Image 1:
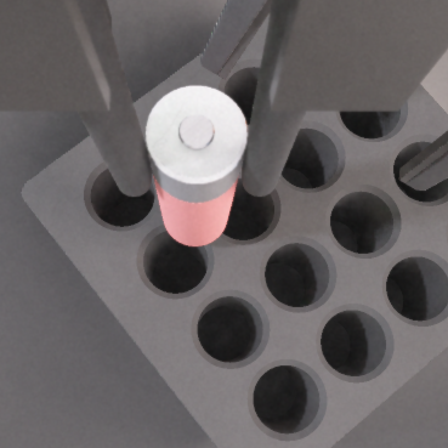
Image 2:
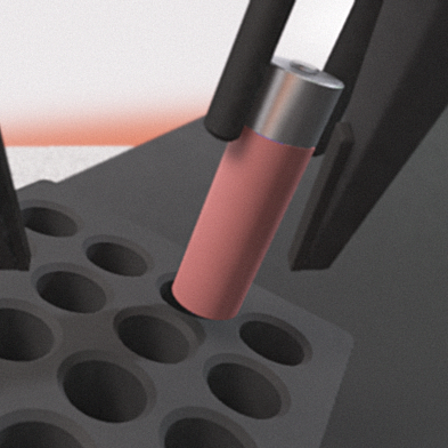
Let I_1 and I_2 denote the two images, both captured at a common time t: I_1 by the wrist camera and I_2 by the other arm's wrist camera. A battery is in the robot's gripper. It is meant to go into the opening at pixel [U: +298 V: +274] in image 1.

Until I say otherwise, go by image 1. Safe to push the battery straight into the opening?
Not yet. Move the battery 35 mm to the right and 18 mm toward the bottom of the picture. Then slide it straight in.
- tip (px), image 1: (195, 214)
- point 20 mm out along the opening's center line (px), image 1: (310, 265)
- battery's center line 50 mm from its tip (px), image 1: (196, 164)
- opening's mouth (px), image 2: (73, 286)
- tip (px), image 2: (205, 299)
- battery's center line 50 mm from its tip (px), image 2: (270, 145)
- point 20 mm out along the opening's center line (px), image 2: (89, 230)
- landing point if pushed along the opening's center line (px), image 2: (195, 321)
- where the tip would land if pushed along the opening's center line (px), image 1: (195, 220)

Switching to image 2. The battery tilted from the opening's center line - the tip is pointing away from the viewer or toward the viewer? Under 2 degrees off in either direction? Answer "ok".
ok
